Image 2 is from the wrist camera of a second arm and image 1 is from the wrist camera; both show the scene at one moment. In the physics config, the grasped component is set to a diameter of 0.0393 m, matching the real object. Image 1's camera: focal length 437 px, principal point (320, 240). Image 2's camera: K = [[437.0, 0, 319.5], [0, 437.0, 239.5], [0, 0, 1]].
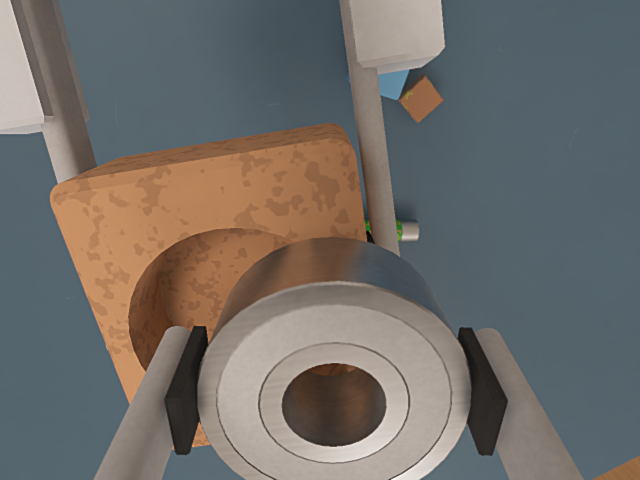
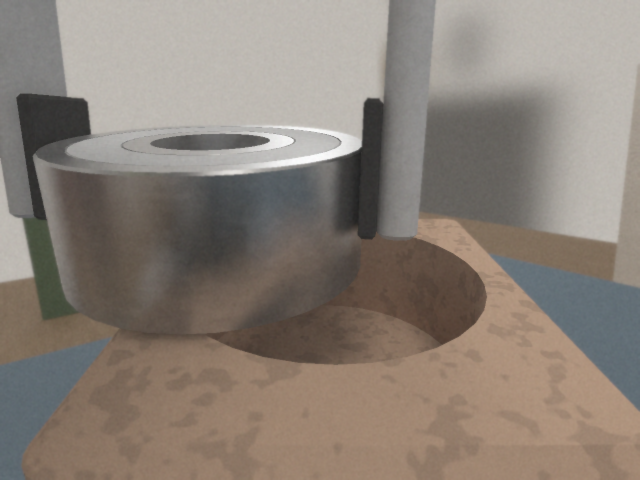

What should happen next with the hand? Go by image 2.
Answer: Shift the grasped component 14.8 mm to the right and 4.8 mm toward the viewer. Then guide it straight in.
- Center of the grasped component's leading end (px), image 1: (330, 341)
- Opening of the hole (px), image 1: (242, 334)
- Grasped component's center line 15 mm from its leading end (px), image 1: (333, 400)
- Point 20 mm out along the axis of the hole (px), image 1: (219, 417)
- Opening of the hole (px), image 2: (329, 272)
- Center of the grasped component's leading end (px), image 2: (221, 257)
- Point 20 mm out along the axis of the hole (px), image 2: (331, 120)
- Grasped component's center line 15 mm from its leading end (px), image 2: (212, 150)
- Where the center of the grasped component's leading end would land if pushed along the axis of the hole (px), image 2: (221, 263)
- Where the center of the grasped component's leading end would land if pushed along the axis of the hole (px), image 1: (330, 338)
